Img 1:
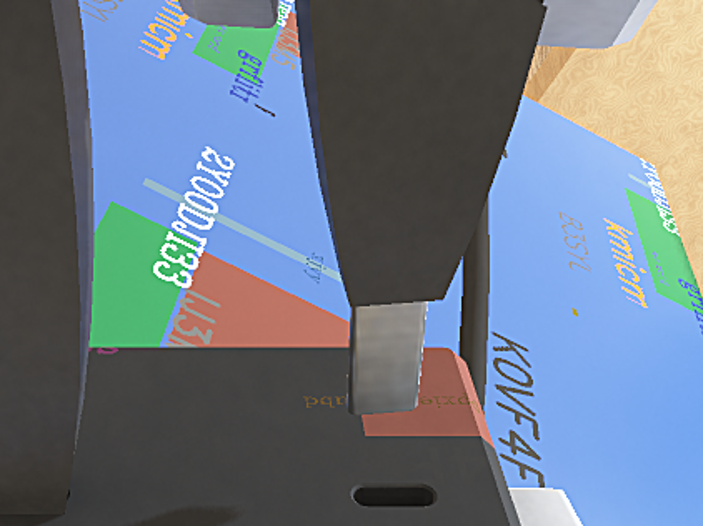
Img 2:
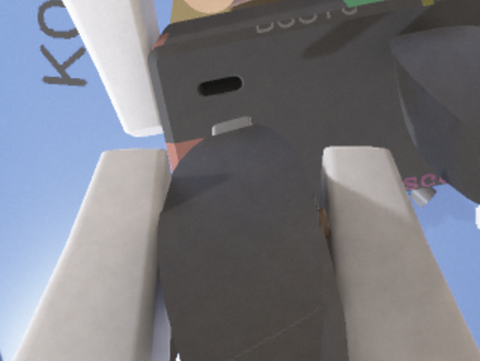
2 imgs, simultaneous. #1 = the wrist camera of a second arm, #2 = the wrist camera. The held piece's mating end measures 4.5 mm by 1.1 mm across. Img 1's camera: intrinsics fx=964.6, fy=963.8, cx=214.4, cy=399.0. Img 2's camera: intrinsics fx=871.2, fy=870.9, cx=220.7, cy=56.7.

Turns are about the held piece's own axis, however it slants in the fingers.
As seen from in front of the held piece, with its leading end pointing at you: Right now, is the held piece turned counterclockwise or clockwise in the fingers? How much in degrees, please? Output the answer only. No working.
clockwise, 14 degrees
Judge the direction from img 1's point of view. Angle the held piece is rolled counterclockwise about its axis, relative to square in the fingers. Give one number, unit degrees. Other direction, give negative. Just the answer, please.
14
